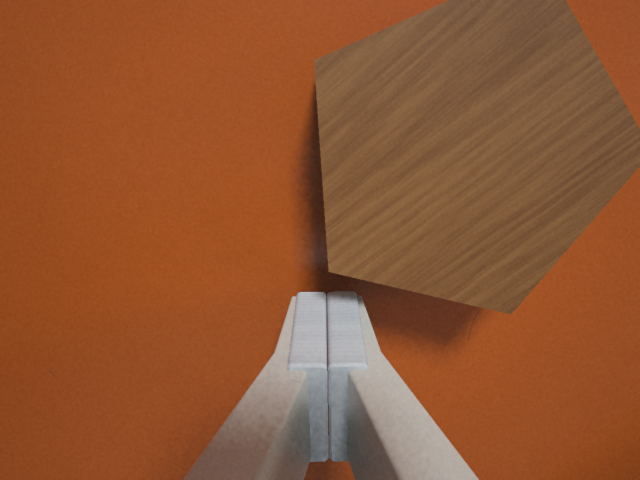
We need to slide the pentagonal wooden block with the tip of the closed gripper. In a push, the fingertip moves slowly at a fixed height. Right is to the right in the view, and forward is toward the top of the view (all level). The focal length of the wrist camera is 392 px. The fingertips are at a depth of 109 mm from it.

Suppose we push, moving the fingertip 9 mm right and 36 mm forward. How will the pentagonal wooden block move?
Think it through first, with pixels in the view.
The push goes from [327, 332] to [364, 208].
In the view, it goes mostly up.
The center of mass is at [450, 158]. Projected to the push's height, it's at [446, 157].
The push's line passes left of the center of mass.
Pushing up, left of the center of mass, turns it clockwise.
Answer: It slides, and turns clockwise by about 20° (seen from above).
